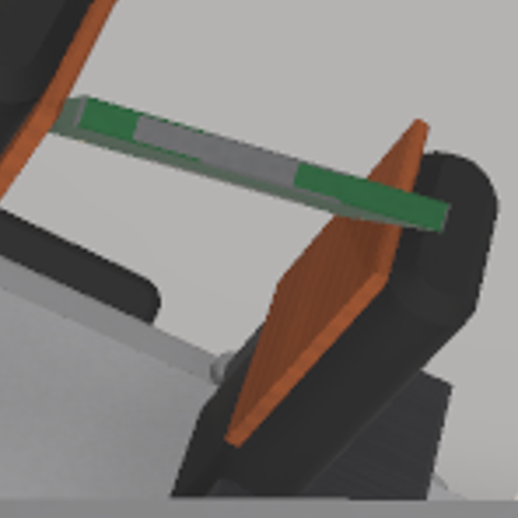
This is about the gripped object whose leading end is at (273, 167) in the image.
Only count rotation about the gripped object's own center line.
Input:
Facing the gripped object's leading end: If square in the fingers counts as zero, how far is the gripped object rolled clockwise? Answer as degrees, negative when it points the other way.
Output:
-12
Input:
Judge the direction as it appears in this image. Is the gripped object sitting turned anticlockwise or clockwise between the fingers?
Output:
Anticlockwise
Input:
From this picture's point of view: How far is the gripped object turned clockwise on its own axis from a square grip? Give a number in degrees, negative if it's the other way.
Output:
-12
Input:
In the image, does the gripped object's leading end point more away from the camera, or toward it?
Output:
Toward
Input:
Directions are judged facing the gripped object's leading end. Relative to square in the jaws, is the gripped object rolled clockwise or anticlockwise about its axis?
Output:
Anticlockwise
